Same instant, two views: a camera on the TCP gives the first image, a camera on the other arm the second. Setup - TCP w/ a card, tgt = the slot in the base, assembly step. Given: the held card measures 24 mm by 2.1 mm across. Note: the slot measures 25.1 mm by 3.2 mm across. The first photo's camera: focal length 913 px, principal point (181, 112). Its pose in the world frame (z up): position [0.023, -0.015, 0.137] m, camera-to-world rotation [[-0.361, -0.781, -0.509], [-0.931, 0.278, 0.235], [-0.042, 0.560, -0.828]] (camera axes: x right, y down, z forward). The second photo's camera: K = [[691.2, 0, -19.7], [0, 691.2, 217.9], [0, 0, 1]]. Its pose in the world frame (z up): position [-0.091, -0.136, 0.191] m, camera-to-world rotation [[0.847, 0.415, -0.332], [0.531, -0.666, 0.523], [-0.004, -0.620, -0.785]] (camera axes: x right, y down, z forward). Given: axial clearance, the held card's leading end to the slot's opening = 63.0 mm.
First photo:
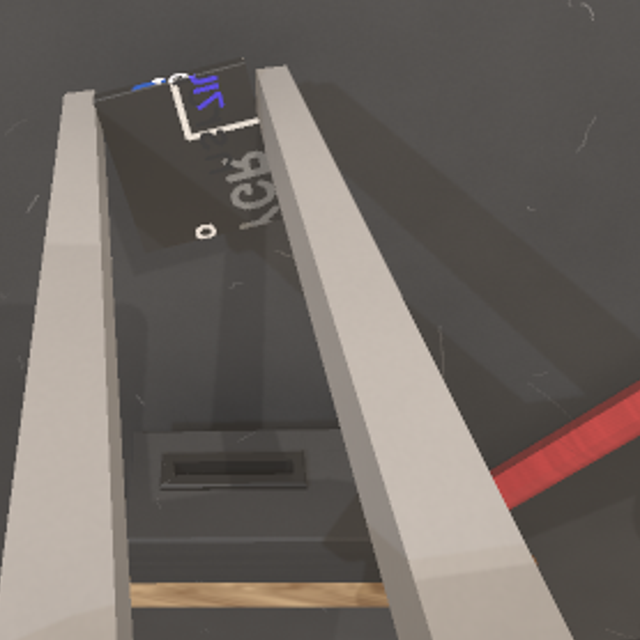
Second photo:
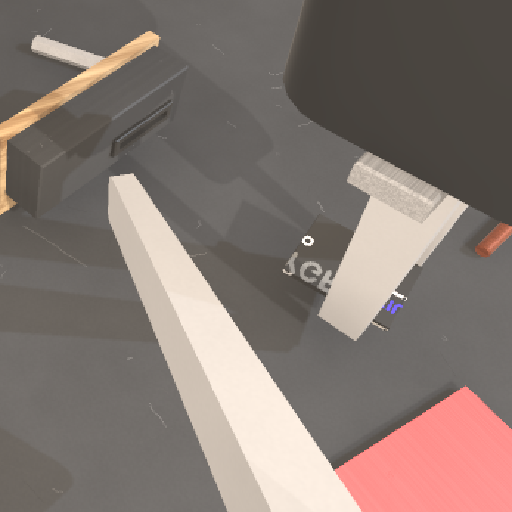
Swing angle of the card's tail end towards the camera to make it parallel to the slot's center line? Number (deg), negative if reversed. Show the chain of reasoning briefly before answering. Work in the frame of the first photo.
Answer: Leading end at (212, 233)
30 mm back along its center line: (171, 89)
If it were straight, that would be at (200, 86)
The difference has a component of 1.3 px away from the camera
At about 3.46 px/mm, that's 1.3 / 3.46 = 0.4 mm
Its tail end leans asin(0.4 / 30) = 1° that way, so its leading end points towards the camera
Answer: +1

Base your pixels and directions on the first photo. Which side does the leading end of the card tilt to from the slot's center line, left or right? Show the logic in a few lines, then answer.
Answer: Leading end at (212, 233)
30 mm back along its center line: (171, 89)
If it were straight, that would be at (200, 86)
The difference has a component of 29.6 px left
At about 6.51 px/mm, that's 29.6 / 6.51 = 4.5 mm
Its tail end leans asin(4.5 / 30) = 9° that way, so its leading end points right
Answer: Right

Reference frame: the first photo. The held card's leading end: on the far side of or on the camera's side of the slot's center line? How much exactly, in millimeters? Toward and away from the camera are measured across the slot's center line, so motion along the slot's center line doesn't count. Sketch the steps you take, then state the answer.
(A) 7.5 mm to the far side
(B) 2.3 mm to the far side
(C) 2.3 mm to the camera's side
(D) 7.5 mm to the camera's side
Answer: The first photo: leading end at (212, 233), slot at (232, 467)
The second photo: leading end at (300, 242), slot at (143, 129)
Let g be the gap along the axis, d the offset away from the first photo's camera, and s the offset to the right in the first photo
s ≈ -0.1 mm
In the first photo it looks 37.7 mm out along the axis: 0.57 g + 0.82 d = 37.7
In the second photo it looks 59.1 mm out along the axis: 0.93 g + 0.29 d - 0.23 s = 59.1
Solving: g = 62.8 mm, d = 2.3 mm
Answer: B

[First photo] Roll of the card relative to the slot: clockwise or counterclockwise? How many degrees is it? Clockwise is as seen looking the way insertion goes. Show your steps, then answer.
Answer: Across its leading end, its midline runs from (145, 249) to (280, 216)
Matched to the slot, that would run from (145, 243) to (282, 222)
So it's rolled about 8° counterclockwise
Answer: Counterclockwise, 8 deg

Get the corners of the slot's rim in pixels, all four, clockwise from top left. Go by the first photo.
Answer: (172, 461), (292, 460), (293, 474), (172, 475)

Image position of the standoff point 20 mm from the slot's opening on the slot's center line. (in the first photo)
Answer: (227, 405)

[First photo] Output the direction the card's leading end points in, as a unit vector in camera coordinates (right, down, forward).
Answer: [0.23, 0.81, 0.53]

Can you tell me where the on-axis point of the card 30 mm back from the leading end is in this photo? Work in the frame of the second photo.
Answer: (398, 295)

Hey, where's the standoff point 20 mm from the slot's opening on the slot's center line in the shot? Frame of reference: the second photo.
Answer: (189, 161)

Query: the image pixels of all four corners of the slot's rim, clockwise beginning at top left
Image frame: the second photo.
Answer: (120, 143), (167, 109), (166, 116), (119, 150)

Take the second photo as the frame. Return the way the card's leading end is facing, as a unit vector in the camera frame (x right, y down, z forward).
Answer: [-0.77, -0.50, 0.40]

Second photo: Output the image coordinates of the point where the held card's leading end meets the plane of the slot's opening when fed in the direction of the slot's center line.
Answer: (143, 133)

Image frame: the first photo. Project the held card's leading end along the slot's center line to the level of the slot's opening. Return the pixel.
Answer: (231, 458)

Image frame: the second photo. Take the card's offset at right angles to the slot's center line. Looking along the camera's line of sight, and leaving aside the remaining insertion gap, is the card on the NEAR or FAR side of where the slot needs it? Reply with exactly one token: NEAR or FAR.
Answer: FAR

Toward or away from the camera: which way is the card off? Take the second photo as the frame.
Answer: Away from the camera
